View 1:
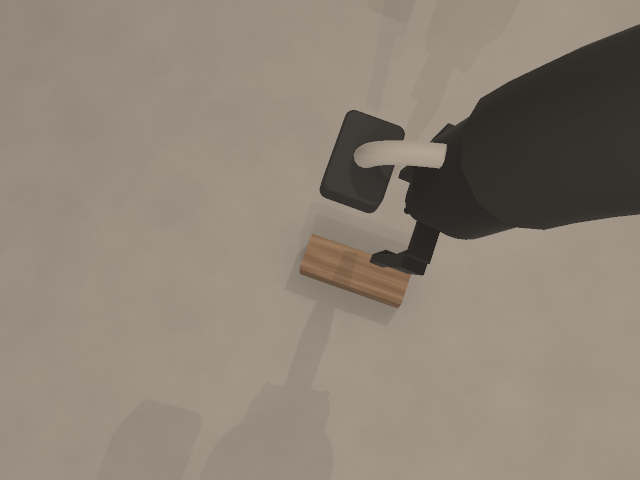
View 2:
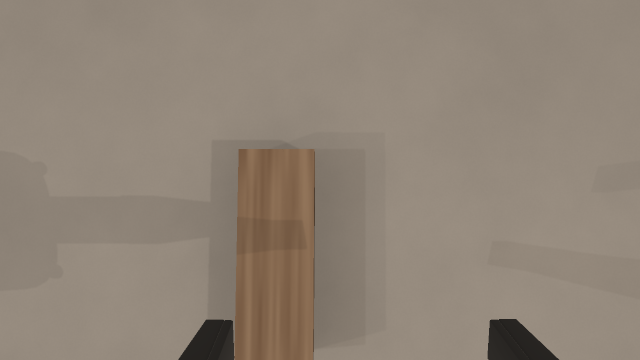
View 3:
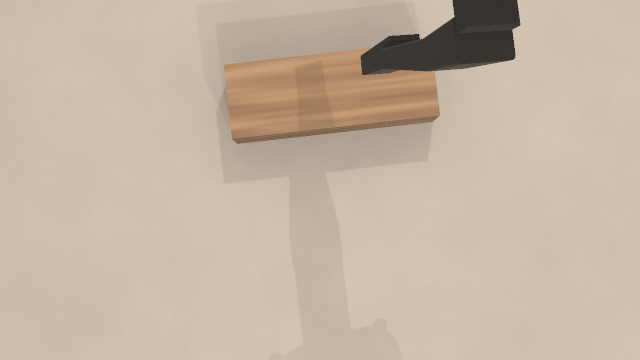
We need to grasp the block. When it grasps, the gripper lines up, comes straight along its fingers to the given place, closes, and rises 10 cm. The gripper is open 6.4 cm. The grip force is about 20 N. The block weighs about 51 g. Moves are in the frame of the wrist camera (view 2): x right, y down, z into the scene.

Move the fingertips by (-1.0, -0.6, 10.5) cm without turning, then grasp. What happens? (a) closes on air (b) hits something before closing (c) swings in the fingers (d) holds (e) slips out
b
